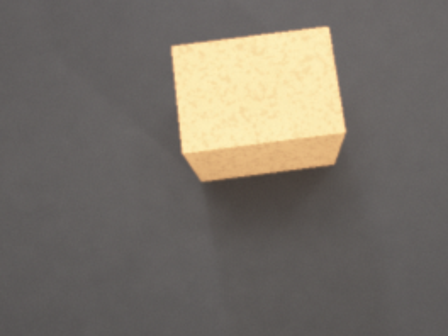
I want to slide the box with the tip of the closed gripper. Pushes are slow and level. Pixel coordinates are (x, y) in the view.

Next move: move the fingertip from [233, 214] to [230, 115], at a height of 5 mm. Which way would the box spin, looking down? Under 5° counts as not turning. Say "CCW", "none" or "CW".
CW
